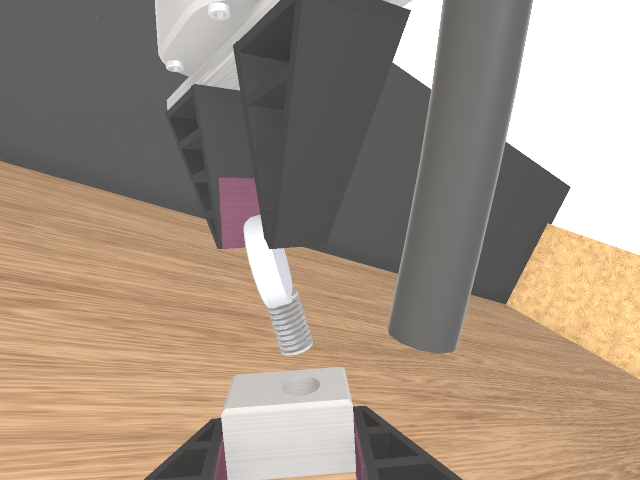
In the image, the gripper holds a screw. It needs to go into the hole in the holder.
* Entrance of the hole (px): (300, 385)
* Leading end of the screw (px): (297, 347)
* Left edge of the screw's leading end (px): (281, 352)
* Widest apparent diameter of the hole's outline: 38 px
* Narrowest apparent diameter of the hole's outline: 19 px
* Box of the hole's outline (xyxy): [281, 376, 320, 395]
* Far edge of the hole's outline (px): (300, 376)
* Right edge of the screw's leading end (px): (313, 343)
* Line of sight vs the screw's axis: 67°
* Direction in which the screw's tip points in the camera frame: [0.27, 0.95, 0.17]
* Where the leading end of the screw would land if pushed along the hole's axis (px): (299, 384)
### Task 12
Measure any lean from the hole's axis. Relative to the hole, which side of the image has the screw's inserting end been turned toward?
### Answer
Right
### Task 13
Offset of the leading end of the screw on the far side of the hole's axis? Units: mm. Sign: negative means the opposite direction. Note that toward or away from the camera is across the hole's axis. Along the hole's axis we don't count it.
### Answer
0
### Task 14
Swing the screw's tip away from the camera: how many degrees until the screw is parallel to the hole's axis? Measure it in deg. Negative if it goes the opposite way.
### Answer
0
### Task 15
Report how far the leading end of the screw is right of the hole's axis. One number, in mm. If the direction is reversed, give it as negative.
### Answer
0
